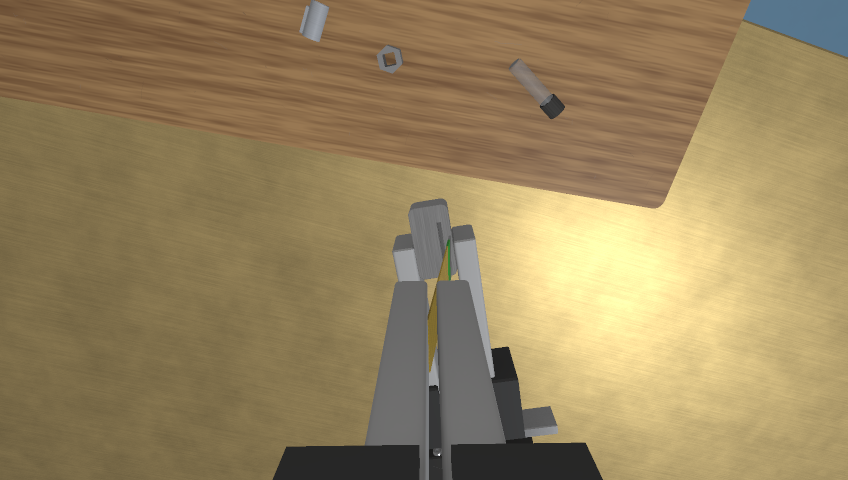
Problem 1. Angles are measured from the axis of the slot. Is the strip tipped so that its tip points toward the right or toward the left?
Its tip points toward the right.
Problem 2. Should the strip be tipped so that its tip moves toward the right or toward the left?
Its tip should move toward the left.
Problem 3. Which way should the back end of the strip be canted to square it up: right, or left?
It should be canted right.
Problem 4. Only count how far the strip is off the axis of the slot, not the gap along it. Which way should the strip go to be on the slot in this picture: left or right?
left
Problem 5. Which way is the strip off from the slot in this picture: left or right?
right
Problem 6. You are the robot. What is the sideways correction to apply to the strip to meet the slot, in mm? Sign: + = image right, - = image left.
-3 mm
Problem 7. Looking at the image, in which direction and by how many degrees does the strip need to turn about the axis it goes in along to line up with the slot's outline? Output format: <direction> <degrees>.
counterclockwise 8
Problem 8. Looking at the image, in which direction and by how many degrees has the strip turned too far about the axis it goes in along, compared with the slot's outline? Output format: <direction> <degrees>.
clockwise 8
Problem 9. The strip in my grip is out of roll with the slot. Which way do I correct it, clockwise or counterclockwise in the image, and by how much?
Counterclockwise, by 8°.
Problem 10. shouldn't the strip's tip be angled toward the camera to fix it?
no
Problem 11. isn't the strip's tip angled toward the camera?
yes
